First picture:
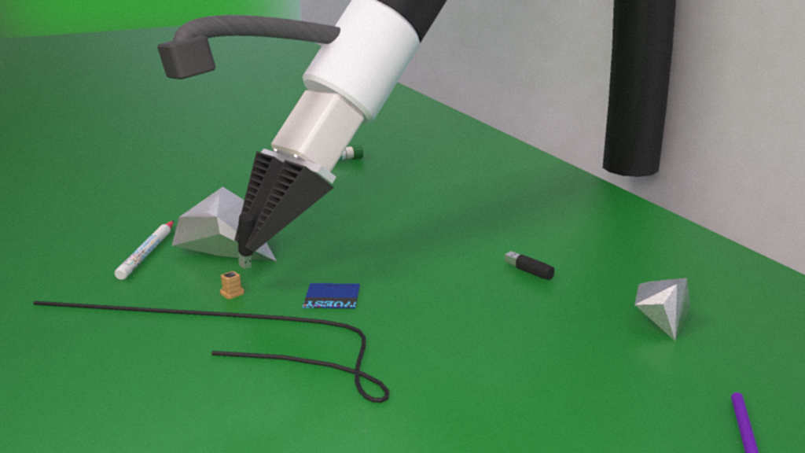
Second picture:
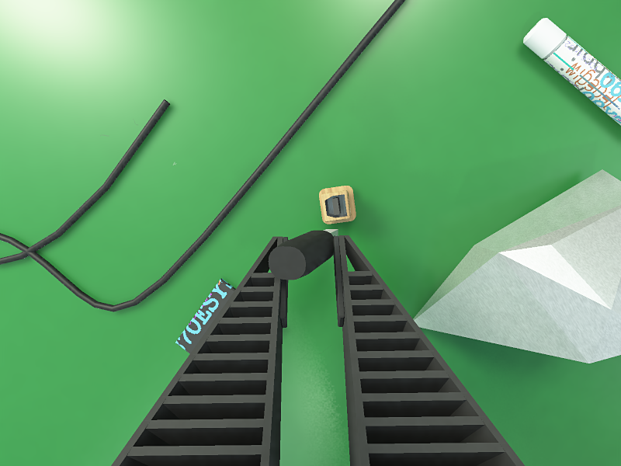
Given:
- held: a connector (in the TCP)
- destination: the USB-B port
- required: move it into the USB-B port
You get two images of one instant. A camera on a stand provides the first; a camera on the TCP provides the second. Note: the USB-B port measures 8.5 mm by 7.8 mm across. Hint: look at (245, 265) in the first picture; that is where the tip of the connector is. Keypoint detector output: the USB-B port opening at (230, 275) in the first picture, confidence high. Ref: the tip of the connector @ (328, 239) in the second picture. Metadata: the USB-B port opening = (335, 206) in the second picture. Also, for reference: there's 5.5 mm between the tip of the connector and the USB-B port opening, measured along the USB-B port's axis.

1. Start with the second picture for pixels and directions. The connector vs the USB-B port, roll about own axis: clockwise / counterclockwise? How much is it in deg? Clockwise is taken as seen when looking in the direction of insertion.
Clockwise, 7 degrees

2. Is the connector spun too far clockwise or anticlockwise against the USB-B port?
clockwise

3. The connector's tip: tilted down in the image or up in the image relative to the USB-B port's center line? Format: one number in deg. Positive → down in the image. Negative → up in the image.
-1

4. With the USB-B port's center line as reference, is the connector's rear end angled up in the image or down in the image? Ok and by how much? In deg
Down, 1 degree

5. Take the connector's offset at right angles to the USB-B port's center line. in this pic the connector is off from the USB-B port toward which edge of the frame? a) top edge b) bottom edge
b

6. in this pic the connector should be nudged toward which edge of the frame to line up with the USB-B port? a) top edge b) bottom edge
a

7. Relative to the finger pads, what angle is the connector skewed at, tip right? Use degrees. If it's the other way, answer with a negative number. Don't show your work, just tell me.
18

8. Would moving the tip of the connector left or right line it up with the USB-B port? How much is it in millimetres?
Right, 2.1 mm

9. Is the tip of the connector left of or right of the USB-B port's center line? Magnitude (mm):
Left, 2.1 mm
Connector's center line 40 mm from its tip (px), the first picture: (246, 220)
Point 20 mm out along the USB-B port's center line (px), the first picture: (227, 250)
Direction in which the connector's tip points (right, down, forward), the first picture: [-0.11, 0.84, 0.53]
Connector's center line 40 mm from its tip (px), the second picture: (290, 261)
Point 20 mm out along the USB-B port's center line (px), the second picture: (332, 209)
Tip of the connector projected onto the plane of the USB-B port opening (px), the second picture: (329, 237)
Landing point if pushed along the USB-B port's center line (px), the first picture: (246, 271)

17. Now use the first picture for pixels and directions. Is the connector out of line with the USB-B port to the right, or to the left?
right

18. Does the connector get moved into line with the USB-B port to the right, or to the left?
left
